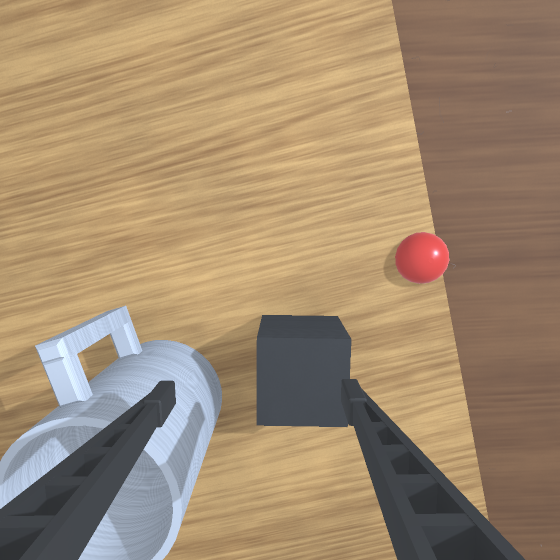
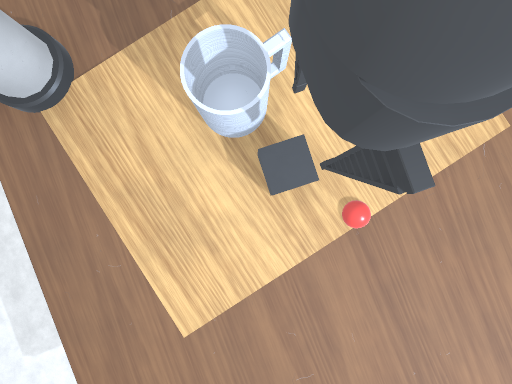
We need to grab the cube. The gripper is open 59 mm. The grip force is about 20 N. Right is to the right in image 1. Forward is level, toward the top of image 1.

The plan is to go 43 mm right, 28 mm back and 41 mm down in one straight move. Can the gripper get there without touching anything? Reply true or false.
true
